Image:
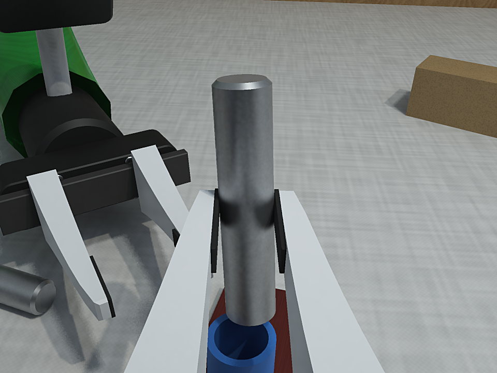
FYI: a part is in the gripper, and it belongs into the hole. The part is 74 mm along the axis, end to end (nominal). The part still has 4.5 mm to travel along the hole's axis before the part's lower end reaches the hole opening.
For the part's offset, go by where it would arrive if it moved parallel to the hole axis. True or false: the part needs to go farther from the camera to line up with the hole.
False
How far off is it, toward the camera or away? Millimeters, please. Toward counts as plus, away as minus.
-5.7 mm
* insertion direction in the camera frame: [-0.02, 0.84, 0.54]
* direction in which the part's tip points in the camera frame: [0.03, 0.92, 0.39]
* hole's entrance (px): [241, 336]
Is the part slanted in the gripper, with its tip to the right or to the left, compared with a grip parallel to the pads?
right
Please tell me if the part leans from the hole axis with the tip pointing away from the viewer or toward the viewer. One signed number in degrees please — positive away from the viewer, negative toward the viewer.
-9.7
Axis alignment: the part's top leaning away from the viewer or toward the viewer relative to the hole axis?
away
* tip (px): [250, 313]
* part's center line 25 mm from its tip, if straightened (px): [253, 252]
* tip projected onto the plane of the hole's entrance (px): [250, 322]
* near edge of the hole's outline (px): [240, 359]
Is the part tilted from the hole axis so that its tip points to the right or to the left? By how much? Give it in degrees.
right, 3.5 degrees
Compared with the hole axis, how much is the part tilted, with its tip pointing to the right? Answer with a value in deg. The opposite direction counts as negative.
3.5
